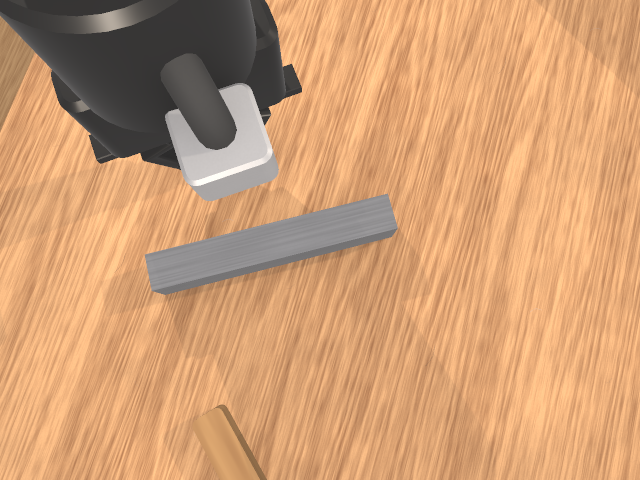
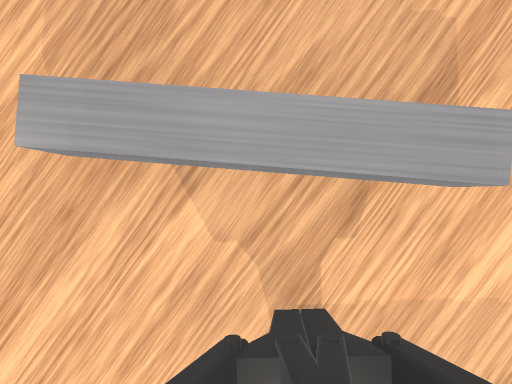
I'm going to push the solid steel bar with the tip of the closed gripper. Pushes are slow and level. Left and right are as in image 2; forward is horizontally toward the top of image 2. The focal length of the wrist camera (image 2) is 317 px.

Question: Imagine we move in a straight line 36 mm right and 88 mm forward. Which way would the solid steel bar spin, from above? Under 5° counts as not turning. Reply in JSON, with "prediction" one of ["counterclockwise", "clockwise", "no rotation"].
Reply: {"prediction": "counterclockwise"}
